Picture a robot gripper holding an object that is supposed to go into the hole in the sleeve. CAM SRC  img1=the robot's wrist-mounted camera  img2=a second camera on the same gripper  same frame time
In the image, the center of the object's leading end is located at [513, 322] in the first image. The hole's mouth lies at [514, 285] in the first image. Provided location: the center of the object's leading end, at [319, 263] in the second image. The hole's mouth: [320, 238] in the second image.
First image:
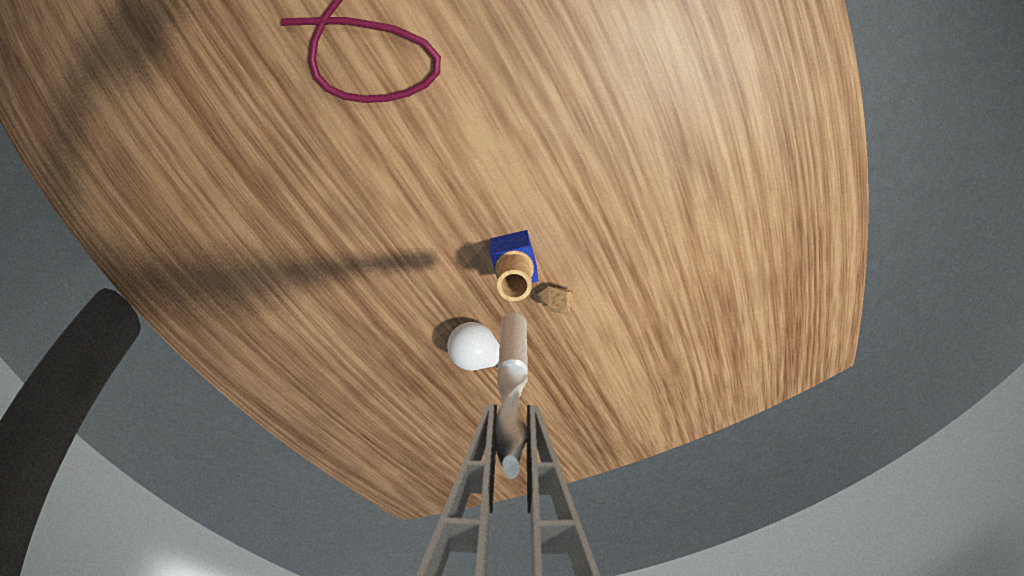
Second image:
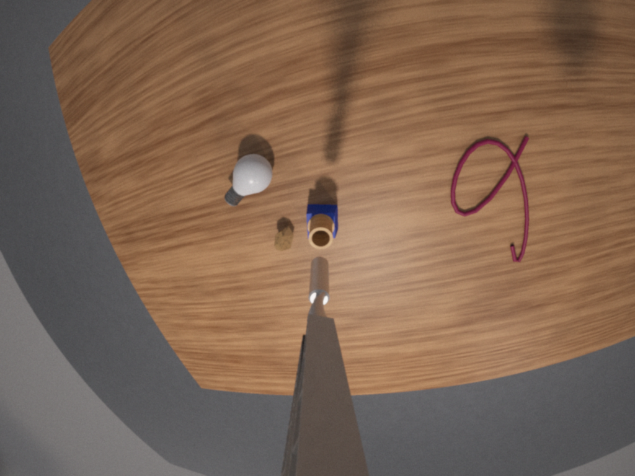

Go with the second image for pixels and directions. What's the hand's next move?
It's lined up and straight, so guide it straight in.
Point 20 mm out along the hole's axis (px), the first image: [514, 301]
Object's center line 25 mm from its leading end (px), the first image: [513, 350]
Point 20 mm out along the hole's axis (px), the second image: [320, 249]
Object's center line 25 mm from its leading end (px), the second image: [319, 282]
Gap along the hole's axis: 41.2 mm
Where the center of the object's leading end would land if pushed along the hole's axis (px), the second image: [320, 238]
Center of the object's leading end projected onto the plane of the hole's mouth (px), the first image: [514, 286]
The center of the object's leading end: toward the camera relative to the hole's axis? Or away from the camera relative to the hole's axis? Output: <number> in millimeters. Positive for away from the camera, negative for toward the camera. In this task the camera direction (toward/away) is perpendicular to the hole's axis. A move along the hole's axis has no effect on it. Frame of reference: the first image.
0.4
